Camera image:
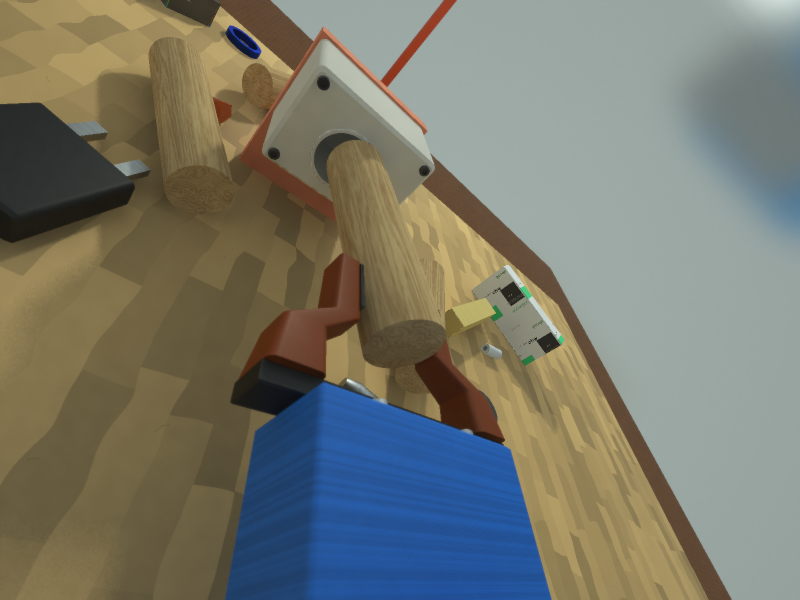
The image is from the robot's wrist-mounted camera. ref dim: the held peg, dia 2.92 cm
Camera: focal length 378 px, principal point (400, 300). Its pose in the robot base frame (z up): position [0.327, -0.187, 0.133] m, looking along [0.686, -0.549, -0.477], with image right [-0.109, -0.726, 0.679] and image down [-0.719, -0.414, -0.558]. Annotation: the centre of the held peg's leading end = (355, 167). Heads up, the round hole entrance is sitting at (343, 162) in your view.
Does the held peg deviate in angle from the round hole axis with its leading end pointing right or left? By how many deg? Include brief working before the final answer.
Leading end at (355, 167)
50 mm back along its center line: (372, 230)
If it were straight, that would be at (358, 223)
The difference has a component of 14.5 px right
At about 2.34 px/mm, that's 14.5 / 2.34 = 6.2 mm
Its tail end leans asin(6.2 / 50) = 7° that way, so its leading end points left
Final answer: 7° left

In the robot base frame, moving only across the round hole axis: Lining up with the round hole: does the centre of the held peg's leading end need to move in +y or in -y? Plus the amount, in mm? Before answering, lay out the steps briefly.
Move right ≈ -5.9 mm, along [0.00, -0.77, 0.64]
Move away from the camera ≈ -1.6 mm, along [0.00, -0.64, -0.77]
y: -5.9 × -0.77 + -1.6 × -0.64 = 5.6 mm
Final answer: 5.6 mm +y

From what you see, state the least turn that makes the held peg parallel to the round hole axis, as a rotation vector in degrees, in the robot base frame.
[0, -1, -8]

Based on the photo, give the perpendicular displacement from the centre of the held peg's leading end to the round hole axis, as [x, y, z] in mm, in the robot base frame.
[0.0, 5.5, -2.5]

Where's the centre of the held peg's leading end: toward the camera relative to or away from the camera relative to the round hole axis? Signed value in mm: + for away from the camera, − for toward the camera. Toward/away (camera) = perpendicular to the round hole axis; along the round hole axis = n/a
1.6

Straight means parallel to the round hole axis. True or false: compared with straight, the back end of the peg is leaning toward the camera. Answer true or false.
false

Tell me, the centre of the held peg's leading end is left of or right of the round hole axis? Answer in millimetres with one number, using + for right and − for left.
5.9

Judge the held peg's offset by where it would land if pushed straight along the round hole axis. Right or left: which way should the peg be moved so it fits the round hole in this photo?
left
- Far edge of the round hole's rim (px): (344, 188)
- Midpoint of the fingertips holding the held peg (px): (386, 292)
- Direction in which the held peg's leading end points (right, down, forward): [-0.23, -0.76, 0.61]
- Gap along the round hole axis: 2.3 mm
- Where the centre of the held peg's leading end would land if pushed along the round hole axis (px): (354, 165)
